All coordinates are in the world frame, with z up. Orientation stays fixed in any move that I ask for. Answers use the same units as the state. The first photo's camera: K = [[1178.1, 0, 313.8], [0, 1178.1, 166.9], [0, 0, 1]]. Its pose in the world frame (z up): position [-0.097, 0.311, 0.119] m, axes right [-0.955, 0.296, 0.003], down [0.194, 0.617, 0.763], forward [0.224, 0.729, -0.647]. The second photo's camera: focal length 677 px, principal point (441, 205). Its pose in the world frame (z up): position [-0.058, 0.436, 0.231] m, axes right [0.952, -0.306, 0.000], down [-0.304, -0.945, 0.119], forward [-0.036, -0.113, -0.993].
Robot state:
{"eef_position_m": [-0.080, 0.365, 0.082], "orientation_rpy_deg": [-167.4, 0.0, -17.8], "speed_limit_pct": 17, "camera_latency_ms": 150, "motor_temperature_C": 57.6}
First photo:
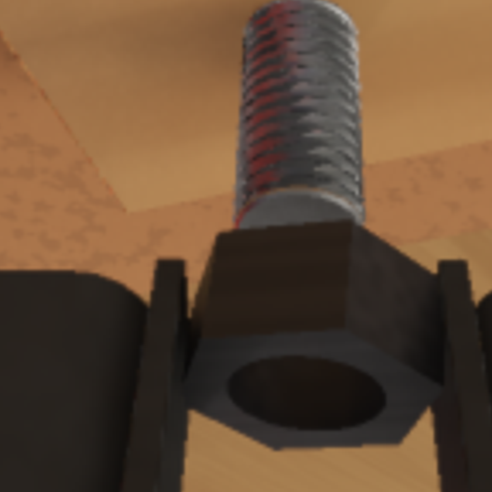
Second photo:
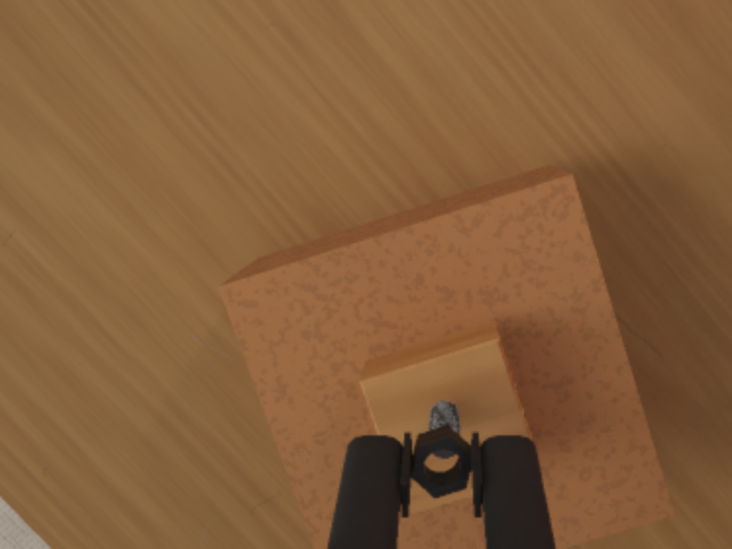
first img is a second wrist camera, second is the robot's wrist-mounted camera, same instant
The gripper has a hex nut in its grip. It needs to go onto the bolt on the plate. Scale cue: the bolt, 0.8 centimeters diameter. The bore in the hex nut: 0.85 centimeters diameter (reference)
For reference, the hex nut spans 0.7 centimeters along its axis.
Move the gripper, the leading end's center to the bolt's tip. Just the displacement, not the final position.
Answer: [0.001, 0.000, -0.004]
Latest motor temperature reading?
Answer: 57.6 C
